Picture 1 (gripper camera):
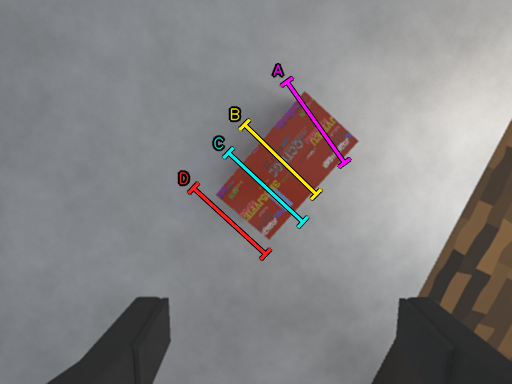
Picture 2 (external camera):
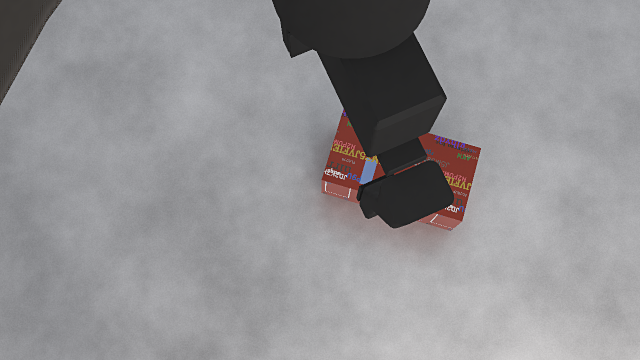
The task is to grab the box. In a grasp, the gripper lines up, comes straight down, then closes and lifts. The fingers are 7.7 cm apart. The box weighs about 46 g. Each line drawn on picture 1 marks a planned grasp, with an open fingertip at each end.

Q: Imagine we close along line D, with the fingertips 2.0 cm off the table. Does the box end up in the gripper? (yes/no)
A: no

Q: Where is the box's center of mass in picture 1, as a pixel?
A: (283, 166)
